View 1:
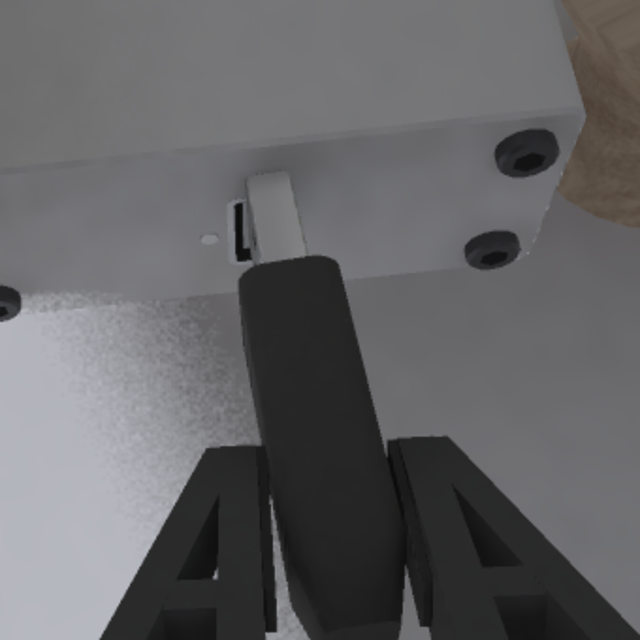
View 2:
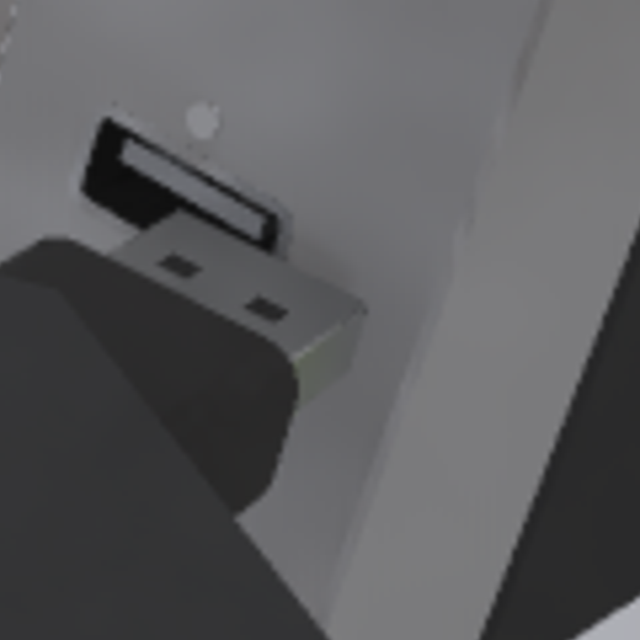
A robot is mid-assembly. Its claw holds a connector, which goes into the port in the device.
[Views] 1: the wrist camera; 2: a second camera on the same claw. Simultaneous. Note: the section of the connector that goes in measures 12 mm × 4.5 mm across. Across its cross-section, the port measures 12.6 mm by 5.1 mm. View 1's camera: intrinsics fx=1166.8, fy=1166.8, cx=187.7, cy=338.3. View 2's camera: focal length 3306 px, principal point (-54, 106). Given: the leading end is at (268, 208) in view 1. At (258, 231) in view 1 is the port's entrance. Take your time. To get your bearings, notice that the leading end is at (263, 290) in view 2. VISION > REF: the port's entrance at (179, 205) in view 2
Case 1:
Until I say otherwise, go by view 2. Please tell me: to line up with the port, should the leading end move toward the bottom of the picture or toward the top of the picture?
Up
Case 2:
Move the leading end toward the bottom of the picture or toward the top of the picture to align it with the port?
Up
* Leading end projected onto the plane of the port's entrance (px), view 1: (266, 193)
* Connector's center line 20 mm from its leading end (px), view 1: (303, 373)
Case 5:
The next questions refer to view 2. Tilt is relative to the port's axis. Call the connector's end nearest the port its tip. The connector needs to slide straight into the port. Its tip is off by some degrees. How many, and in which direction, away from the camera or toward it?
2 degrees, away from the camera.
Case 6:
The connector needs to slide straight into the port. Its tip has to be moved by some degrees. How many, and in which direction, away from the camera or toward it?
2 degrees, toward the camera.
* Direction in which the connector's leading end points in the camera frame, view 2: [0.54, -0.27, 0.79]
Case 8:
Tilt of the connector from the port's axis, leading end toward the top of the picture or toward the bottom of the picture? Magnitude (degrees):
6° up
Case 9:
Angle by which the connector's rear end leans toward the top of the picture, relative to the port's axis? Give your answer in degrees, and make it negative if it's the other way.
-6
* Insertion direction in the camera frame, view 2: [0.62, -0.19, 0.76]
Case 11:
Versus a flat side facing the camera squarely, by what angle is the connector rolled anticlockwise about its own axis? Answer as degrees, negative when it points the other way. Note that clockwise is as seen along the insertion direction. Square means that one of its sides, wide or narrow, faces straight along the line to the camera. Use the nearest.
34
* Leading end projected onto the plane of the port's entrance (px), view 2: (282, 282)
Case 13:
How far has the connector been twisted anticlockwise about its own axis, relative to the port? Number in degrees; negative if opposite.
1
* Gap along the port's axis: 1.8 mm
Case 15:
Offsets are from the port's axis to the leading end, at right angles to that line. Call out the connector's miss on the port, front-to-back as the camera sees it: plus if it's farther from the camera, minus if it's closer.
-4.5 mm
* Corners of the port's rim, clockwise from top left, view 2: (102, 113), (284, 218), (256, 299), (78, 193)
